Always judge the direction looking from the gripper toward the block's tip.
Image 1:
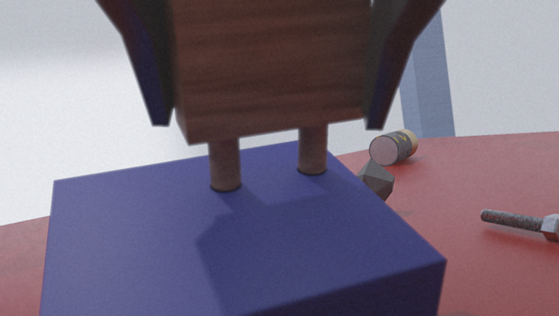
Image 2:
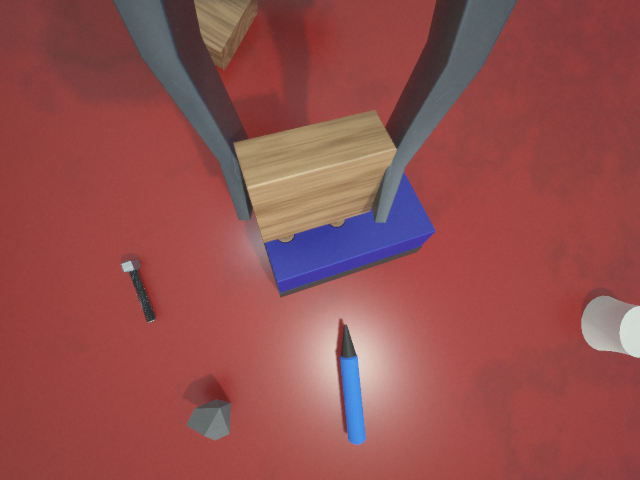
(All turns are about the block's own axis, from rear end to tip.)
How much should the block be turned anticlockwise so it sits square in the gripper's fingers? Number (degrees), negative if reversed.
-20
